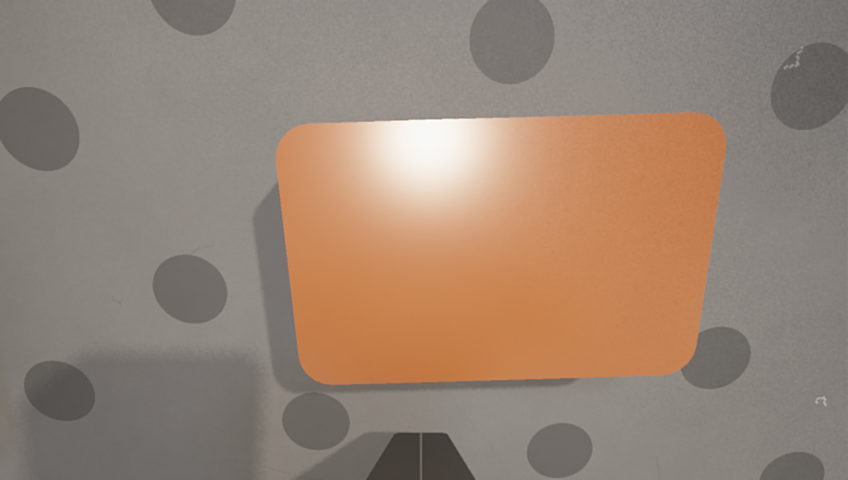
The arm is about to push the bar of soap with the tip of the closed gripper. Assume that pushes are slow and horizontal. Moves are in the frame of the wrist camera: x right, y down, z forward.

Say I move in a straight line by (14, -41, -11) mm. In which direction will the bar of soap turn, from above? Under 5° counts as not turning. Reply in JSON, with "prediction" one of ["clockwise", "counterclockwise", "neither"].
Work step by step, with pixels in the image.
The push goes from (420, 438) to (485, 277).
In the image, it goes mostly up.
The center of mass is at (489, 243). Projected to the push's height, it's at (492, 247).
The push's line passes through the center of mass.
Pushing up, through the center of mass, slides it with almost no turn.
Answer: {"prediction": "neither"}
